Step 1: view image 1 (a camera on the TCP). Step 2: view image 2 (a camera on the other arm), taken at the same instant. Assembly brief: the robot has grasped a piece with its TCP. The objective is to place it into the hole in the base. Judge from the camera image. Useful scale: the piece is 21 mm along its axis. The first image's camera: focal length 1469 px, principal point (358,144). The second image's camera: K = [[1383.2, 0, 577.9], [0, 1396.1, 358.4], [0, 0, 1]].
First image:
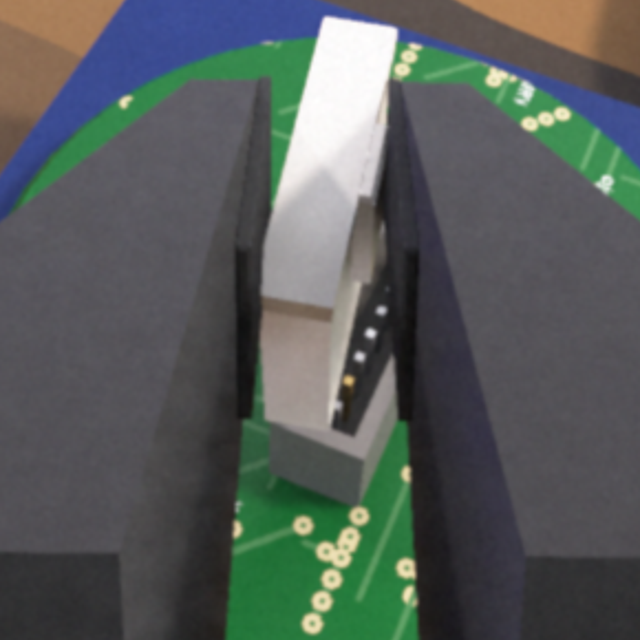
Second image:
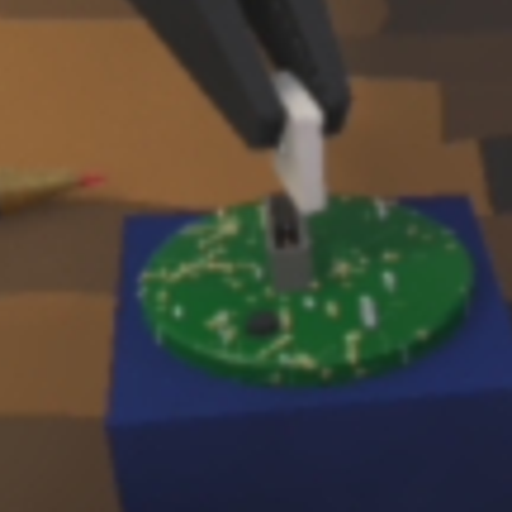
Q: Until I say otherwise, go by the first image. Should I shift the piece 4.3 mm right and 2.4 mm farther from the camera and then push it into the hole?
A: Not yet. Turn the piece 12° clockwise, as seen from its tail end. Then make that move, and push it straight in.
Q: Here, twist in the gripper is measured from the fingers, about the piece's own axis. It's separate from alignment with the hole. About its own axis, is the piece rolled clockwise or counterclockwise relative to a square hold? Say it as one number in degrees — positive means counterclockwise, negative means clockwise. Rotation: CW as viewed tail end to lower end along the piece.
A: -11
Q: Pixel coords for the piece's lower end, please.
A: (326,300)
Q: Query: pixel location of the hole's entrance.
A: (377,312)
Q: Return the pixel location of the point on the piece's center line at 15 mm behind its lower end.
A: (327,198)
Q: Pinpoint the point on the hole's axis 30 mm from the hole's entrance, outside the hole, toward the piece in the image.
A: (404,87)
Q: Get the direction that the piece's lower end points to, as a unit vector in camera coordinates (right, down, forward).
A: [-0.02, 0.59, 0.81]
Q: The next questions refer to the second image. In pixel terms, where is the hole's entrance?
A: (284,219)
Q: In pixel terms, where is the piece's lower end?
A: (298,188)
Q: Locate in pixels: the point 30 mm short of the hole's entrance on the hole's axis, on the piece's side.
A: (273,85)
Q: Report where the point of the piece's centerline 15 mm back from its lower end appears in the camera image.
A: (294,121)
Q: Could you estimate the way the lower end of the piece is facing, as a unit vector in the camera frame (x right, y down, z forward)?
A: [-0.05, 0.85, 0.53]
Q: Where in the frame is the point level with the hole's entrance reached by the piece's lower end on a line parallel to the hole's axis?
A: (300,210)
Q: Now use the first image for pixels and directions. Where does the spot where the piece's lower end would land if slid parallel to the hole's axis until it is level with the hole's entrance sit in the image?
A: (324,332)
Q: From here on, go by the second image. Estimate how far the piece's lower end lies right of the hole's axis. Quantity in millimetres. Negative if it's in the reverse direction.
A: 3.3
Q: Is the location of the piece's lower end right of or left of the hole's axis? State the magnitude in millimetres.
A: 3.3 mm right
